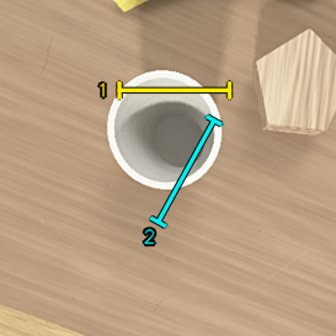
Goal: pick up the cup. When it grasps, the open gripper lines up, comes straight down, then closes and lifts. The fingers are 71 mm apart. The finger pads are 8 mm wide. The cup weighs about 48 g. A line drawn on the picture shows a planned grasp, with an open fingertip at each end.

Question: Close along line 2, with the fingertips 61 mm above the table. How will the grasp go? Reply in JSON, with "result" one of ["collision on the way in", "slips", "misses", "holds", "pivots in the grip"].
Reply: {"result": "collision on the way in"}
